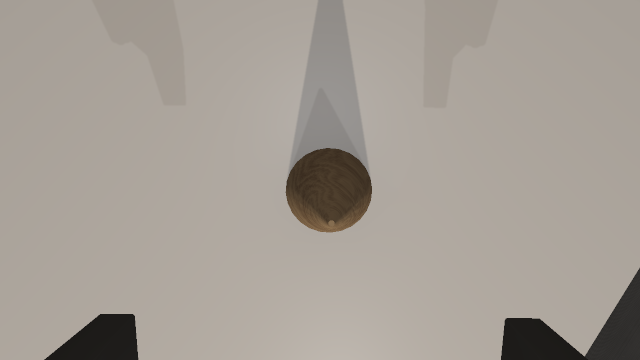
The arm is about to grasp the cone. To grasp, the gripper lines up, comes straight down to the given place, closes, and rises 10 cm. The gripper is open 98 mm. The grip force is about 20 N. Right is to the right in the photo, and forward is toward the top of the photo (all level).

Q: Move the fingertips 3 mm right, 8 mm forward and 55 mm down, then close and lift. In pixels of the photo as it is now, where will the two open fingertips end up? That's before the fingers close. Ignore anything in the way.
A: (205, 251) and (450, 254)

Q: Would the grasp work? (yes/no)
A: no
